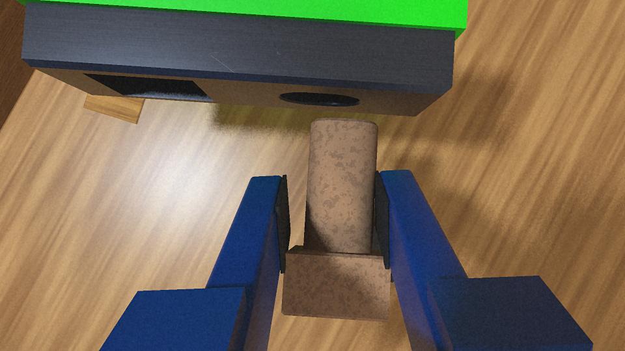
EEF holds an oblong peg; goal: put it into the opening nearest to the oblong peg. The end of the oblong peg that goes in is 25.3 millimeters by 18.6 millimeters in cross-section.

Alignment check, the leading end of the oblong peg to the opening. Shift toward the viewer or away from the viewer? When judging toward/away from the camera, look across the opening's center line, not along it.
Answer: Toward

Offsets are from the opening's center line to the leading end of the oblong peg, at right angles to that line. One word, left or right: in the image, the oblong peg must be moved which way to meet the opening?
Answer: left

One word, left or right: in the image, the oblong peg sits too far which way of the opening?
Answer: right

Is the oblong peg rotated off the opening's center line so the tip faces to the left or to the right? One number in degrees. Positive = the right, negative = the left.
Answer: -1

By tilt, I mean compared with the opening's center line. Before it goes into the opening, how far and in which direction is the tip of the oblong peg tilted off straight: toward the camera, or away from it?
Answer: 2° away from the camera

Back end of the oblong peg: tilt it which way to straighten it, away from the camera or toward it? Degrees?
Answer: Away from the camera, 2°

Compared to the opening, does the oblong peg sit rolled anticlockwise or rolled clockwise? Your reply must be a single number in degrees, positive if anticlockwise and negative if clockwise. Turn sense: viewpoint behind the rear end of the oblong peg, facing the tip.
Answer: 2

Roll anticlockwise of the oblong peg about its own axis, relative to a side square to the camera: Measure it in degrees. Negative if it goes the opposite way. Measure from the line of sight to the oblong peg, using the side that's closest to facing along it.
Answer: -1

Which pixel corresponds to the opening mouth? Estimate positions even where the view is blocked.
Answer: (319, 99)

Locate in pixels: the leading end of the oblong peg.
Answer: (344, 122)

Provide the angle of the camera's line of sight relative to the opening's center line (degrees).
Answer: 79°

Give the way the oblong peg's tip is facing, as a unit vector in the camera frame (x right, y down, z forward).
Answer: [0.06, -0.99, 0.08]

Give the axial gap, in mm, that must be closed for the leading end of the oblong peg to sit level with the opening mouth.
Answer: 5.9 mm

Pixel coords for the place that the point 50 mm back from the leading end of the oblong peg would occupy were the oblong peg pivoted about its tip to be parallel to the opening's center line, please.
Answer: (335, 255)
